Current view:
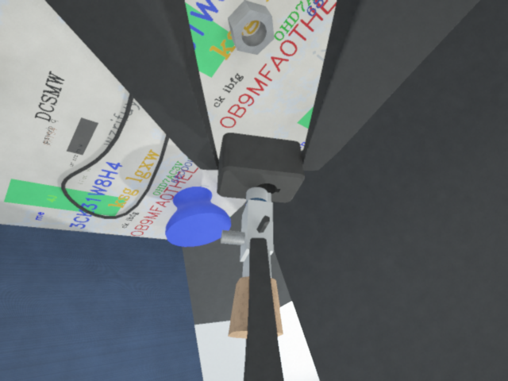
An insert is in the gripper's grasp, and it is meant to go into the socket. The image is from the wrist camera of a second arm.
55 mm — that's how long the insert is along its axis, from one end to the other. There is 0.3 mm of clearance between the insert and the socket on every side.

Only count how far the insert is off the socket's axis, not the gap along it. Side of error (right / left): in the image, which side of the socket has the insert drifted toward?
Left
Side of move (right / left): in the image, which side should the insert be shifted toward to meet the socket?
Right
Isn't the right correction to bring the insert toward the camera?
No
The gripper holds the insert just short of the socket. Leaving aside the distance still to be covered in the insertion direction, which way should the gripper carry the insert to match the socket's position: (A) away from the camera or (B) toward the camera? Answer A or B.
A
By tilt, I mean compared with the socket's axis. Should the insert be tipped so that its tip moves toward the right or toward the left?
Its tip should move toward the left.
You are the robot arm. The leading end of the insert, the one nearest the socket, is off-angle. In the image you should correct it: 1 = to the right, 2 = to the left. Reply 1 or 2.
2
